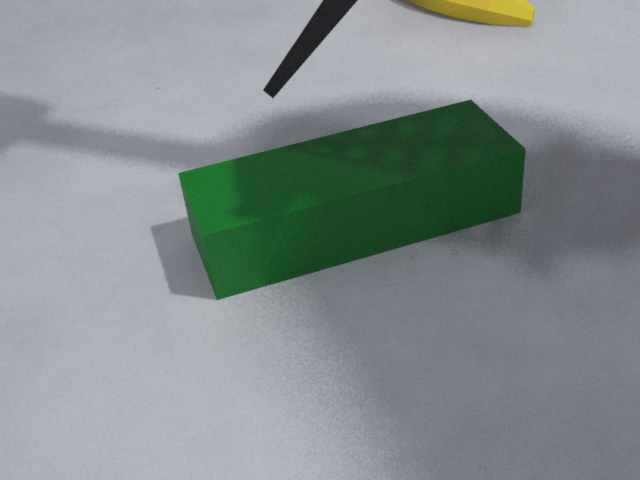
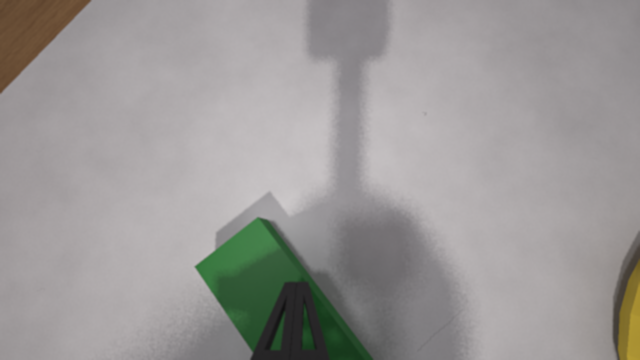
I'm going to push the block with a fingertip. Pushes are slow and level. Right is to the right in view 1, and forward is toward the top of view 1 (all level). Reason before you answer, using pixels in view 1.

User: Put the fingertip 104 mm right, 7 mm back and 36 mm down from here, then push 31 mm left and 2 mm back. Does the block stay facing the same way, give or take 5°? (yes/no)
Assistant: Center of mass: (352, 193)
Path: (576, 167) to (490, 176)
Looking along the push, its line passes 1 mm right of the center of mass.
That leaves almost no lever to turn it.
Answer: yes
